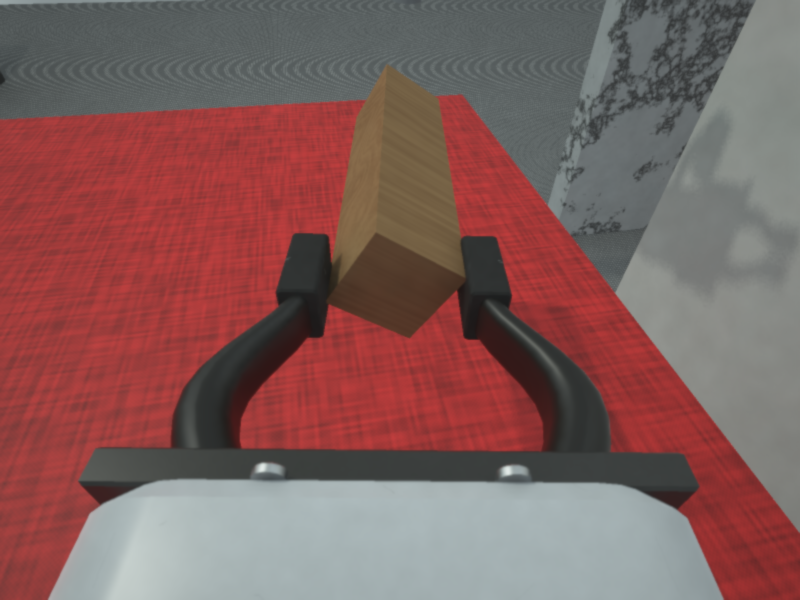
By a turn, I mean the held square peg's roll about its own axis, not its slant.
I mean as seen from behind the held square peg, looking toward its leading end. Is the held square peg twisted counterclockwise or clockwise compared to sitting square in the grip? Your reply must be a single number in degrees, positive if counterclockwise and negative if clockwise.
-31
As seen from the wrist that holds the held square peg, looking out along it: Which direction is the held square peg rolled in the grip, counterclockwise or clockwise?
Clockwise
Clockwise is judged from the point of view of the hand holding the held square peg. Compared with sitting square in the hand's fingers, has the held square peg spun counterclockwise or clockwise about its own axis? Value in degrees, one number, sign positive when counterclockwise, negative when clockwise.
-31
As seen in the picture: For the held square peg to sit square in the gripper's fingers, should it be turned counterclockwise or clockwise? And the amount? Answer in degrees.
Counterclockwise, 31°
